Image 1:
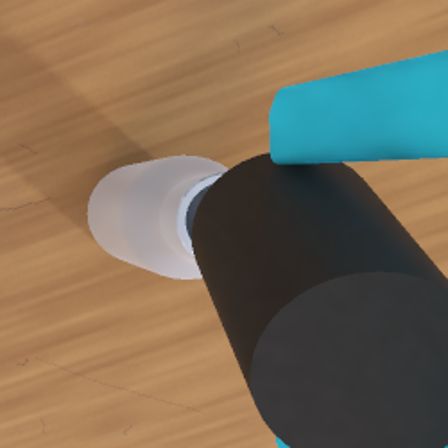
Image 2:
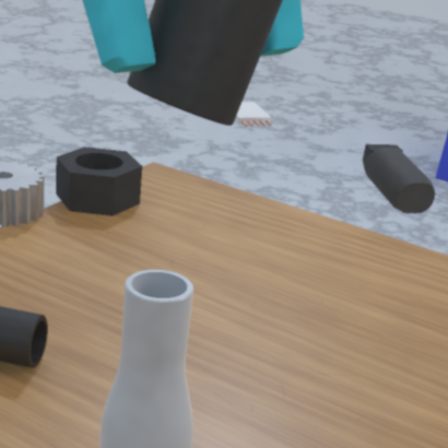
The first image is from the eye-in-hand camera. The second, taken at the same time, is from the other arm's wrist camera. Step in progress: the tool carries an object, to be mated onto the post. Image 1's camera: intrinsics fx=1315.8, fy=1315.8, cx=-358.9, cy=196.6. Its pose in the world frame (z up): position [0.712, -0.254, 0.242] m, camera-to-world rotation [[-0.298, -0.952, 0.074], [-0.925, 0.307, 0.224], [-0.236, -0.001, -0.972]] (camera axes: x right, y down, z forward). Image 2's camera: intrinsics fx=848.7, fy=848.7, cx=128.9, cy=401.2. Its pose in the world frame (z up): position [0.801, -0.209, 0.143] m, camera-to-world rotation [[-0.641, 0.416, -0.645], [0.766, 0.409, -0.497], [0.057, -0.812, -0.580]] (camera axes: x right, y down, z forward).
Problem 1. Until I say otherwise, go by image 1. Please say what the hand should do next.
Tilt the object's tail end 20.0° up in the image, pivoting on its leading end. Then slide it straight on.
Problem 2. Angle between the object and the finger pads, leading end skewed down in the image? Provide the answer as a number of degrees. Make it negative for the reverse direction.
-20.0
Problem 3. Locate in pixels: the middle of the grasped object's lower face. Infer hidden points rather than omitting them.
(284, 231)
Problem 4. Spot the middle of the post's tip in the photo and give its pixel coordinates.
(228, 220)
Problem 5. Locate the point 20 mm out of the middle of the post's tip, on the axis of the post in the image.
(267, 224)
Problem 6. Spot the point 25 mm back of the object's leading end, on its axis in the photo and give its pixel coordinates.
(355, 350)
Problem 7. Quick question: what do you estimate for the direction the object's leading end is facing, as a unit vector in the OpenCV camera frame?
[0.23, -0.34, 0.91]
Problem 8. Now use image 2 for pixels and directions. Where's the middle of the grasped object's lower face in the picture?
(179, 105)
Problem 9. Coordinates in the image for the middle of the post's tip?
(159, 284)
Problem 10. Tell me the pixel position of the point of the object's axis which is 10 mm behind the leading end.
(206, 33)
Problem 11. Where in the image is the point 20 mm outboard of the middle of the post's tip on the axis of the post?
(169, 165)
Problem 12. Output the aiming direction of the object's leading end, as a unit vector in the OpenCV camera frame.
[-0.34, 0.85, 0.39]
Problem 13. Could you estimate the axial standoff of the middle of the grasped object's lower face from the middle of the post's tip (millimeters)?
29 mm
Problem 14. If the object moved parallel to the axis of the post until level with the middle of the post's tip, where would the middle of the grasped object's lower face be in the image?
(163, 285)
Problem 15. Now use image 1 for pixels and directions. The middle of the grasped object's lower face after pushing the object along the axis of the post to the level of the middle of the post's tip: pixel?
(224, 225)
